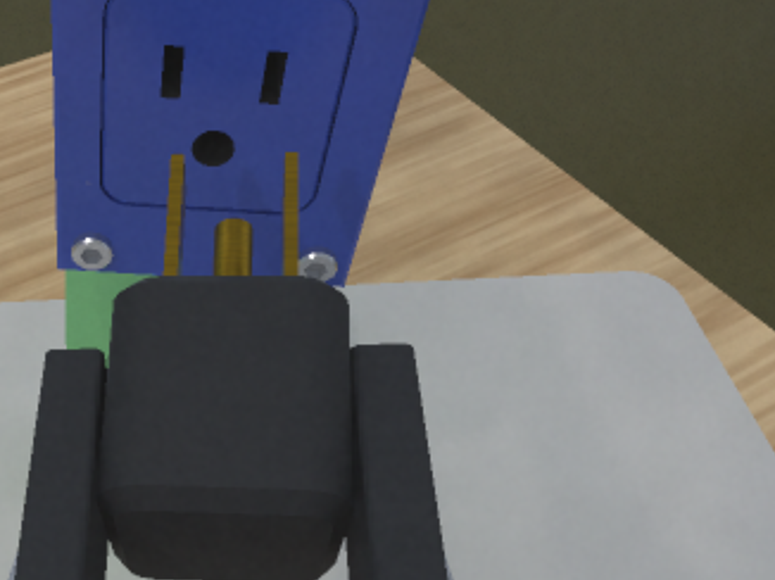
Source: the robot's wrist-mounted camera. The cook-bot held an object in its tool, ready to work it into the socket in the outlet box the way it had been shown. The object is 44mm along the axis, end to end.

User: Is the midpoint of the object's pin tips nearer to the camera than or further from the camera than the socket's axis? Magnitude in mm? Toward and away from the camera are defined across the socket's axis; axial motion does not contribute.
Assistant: 0.0 mm
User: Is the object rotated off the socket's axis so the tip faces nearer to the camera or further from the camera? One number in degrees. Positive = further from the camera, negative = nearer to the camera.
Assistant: -13
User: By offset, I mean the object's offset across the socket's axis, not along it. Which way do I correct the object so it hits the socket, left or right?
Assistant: left
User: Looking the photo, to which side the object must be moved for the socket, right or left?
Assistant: Left
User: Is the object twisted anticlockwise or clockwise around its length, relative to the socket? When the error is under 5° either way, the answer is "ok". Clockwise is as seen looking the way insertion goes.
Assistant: anticlockwise
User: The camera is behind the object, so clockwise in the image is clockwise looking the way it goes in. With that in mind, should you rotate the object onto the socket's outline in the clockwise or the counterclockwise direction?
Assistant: Rotate it in the clockwise direction.
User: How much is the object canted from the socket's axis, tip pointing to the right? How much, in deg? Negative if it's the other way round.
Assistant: 2
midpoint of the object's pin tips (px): [234, 197]
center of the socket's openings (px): [218, 110]
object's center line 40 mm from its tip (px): [223, 510]
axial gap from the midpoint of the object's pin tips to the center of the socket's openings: 17.3 mm
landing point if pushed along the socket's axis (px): [233, 109]
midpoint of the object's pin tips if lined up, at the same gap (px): [217, 197]
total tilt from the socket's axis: 13°
